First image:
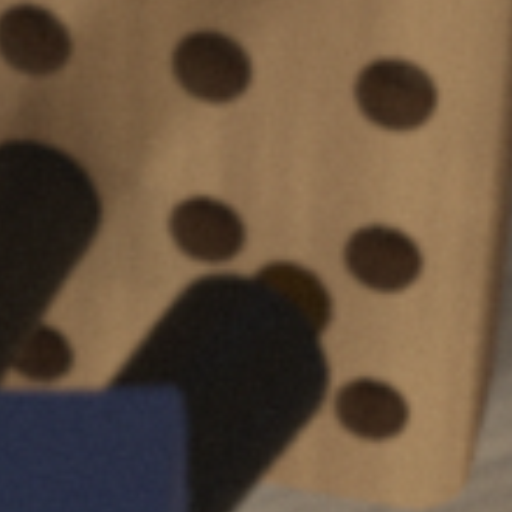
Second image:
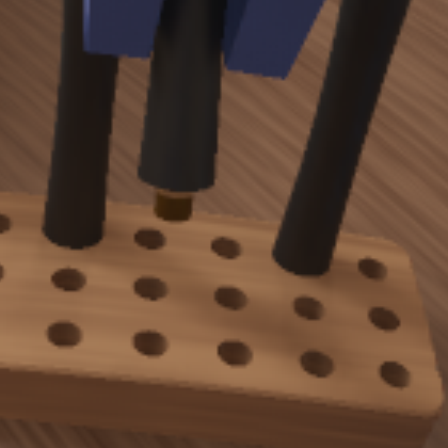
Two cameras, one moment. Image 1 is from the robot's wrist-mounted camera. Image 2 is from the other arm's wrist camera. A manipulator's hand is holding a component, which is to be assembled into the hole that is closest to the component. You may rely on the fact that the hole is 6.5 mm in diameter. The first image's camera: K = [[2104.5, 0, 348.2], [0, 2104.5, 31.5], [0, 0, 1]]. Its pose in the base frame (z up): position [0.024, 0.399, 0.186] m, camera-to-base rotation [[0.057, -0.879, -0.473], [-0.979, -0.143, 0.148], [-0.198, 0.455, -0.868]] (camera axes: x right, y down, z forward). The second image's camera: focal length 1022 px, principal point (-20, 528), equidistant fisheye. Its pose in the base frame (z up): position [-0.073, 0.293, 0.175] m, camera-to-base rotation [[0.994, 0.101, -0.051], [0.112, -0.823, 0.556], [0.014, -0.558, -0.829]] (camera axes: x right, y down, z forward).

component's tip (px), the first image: (293, 296)
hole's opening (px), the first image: (395, 94)
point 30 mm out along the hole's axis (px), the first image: (310, 323)
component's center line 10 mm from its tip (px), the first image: (220, 386)
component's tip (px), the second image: (172, 214)
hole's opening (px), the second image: (150, 343)
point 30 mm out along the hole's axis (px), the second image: (176, 207)
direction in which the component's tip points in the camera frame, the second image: [0.00, 0.74, 0.67]
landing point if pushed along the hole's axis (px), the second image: (149, 336)
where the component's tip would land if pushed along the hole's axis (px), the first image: (373, 94)
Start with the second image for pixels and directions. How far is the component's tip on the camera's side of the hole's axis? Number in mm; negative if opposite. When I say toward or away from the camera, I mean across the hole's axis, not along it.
-1.7
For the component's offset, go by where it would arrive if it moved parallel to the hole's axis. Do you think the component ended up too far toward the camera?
No
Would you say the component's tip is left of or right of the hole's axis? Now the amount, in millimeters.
0.4 mm left
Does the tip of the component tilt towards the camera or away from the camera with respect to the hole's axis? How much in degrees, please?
13° towards
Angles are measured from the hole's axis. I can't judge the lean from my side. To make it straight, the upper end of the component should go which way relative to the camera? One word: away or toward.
toward
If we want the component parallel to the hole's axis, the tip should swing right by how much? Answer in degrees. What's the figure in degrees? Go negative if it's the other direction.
-4
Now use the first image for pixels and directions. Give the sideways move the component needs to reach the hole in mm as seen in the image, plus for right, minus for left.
+1.6 mm
